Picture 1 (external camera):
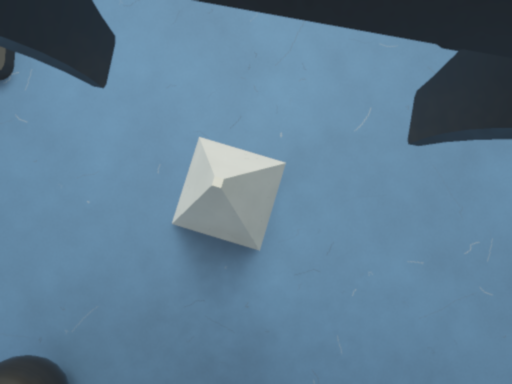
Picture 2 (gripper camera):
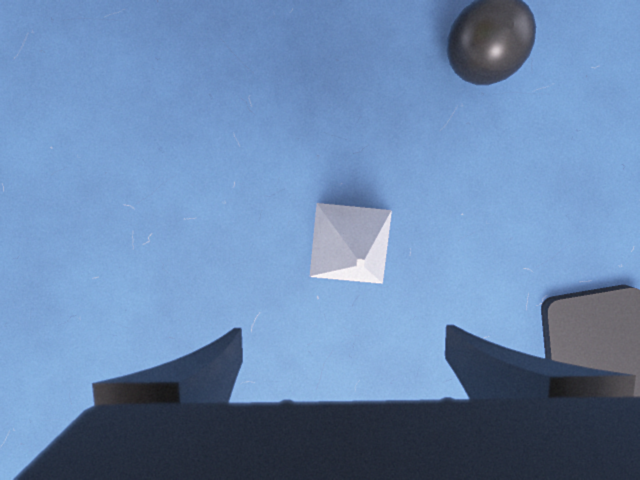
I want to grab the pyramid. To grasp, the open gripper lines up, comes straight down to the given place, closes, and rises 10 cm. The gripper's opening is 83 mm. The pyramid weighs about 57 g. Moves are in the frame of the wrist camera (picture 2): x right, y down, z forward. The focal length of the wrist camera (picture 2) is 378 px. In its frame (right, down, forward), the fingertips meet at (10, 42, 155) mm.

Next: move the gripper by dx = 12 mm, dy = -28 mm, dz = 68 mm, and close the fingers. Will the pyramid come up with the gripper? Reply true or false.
true

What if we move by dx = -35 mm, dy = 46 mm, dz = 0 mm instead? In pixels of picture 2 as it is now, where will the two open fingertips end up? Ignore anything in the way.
(157, 455) and (359, 452)

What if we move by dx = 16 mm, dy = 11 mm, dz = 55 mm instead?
(290, 337) and (440, 335)

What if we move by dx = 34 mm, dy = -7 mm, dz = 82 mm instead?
(323, 297) and (456, 295)

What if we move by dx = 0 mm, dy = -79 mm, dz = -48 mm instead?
(207, 111) and (501, 108)
